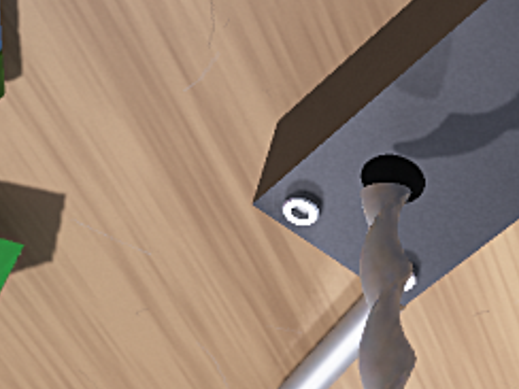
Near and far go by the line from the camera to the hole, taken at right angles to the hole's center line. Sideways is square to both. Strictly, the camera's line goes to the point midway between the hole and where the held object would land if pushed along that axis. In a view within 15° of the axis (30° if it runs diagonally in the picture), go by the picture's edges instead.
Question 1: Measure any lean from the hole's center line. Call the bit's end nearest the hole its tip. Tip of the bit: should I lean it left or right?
Right.

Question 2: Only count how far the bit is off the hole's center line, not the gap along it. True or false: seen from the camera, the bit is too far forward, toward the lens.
True

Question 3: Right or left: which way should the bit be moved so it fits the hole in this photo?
right

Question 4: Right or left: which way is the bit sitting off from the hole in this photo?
left
